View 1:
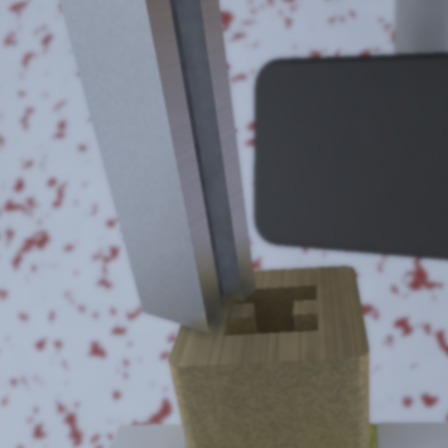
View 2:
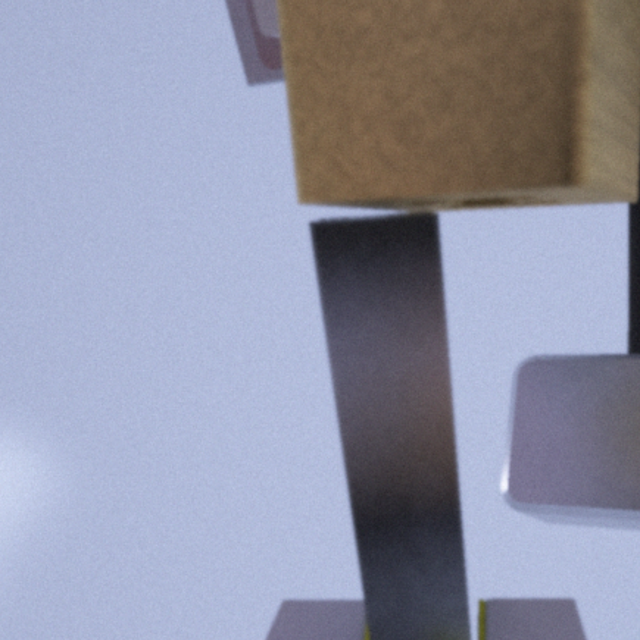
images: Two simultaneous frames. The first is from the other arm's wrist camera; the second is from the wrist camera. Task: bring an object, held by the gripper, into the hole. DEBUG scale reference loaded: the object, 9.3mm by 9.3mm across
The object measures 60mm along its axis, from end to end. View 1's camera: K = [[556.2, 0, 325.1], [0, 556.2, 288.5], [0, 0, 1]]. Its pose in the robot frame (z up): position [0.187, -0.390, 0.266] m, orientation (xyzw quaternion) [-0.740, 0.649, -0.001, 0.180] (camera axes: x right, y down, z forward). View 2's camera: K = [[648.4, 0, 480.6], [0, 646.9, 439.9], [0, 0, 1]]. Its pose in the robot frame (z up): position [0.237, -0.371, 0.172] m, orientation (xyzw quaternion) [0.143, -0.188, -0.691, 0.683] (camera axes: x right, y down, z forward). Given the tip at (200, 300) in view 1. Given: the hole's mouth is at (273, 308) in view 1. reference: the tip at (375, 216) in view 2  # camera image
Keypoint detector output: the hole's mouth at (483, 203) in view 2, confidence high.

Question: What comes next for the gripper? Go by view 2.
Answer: Tilt the object's rear end 2° left and 4° to the near side, pivoting on its tip. Roll it 29° counterclockwise, as seen from its rear end. Move the object 8 mm right and 2 mm to the near side. Then push it straight in.
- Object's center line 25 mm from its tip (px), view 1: (157, 75)
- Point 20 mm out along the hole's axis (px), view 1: (255, 131)
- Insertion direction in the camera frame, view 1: [0.04, 0.87, 0.48]
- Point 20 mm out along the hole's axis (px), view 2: (489, 453)
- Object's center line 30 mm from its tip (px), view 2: (412, 549)
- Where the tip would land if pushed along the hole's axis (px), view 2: (375, 207)
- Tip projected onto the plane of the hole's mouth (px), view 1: (201, 305)
